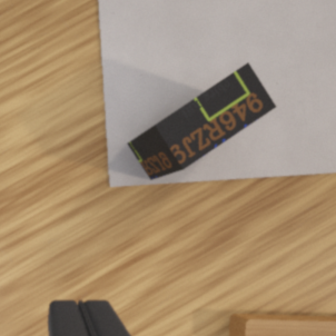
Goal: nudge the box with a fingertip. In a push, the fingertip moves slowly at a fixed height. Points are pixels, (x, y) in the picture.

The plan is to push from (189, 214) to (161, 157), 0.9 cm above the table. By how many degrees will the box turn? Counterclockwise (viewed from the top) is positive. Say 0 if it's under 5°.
-20
